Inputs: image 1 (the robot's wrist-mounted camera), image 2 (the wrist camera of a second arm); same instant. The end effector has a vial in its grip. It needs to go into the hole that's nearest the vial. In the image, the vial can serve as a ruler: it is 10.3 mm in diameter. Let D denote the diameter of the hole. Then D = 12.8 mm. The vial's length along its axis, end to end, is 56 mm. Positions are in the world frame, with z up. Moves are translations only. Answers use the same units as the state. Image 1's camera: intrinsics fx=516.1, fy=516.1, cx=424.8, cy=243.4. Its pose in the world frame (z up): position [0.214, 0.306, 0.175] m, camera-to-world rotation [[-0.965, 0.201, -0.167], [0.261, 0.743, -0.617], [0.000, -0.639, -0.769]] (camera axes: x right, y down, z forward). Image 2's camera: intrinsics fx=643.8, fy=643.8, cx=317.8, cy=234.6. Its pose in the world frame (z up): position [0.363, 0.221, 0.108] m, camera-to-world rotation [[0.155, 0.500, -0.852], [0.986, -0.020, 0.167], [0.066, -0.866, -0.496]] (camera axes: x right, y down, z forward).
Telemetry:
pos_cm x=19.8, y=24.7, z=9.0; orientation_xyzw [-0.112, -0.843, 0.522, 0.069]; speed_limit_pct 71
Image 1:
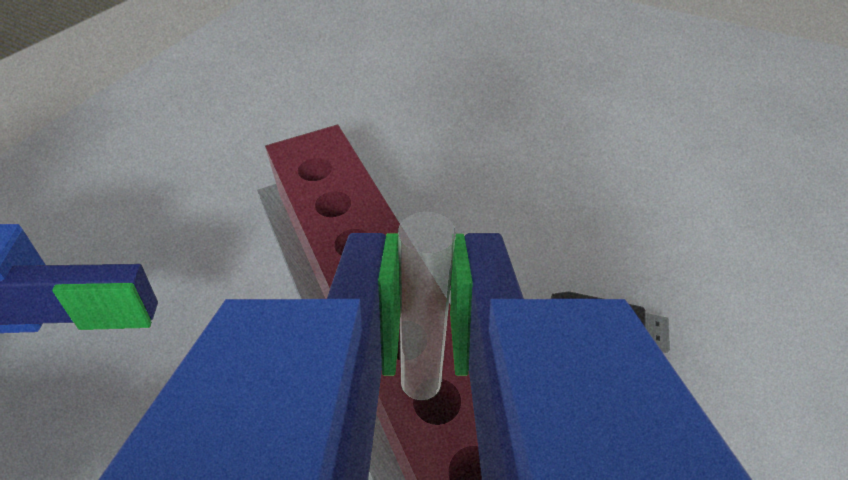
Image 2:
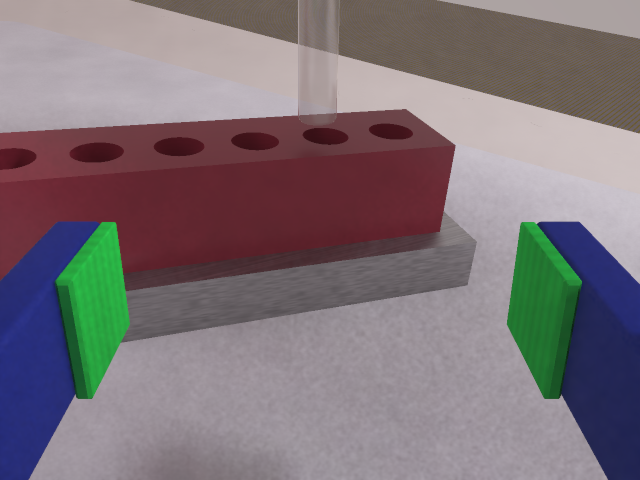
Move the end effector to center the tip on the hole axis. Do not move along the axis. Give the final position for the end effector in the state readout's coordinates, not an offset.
x=19.5, y=25.0, z=9.0
